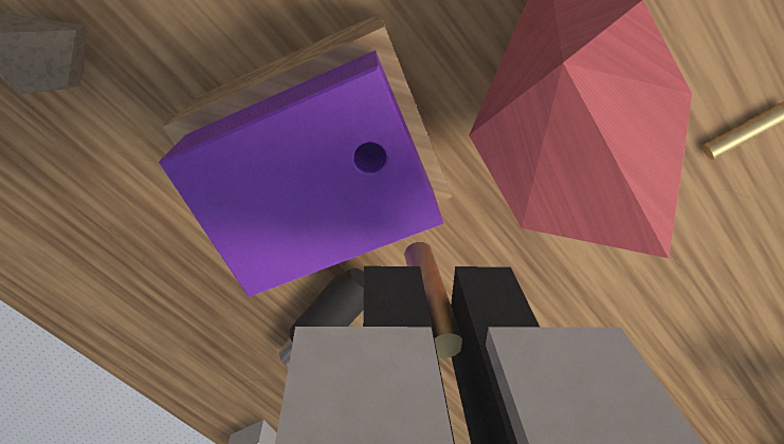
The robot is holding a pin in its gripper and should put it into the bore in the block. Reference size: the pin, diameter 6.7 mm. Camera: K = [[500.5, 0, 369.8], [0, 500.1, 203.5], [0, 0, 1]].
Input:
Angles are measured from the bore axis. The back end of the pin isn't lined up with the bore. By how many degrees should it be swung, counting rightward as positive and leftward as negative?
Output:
-4°
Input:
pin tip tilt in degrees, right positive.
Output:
-4
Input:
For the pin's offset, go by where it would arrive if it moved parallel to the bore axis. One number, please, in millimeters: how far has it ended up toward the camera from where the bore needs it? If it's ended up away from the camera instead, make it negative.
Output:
-19.1 mm
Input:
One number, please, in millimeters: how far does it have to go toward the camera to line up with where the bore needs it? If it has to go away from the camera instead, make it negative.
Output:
+19.1 mm
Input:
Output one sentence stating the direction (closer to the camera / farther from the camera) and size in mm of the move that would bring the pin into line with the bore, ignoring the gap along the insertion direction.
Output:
Move it 19.1 mm closer to the camera.
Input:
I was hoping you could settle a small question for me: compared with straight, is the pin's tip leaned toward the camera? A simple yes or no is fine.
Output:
Yes
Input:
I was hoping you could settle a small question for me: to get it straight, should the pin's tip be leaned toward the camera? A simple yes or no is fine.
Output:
No
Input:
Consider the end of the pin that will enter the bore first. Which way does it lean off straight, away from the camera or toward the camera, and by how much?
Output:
Toward the camera, 6°
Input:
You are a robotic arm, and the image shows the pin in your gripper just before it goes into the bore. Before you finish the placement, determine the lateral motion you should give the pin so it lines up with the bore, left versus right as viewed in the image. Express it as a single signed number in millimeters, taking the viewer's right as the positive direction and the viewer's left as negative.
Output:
-8.5 mm
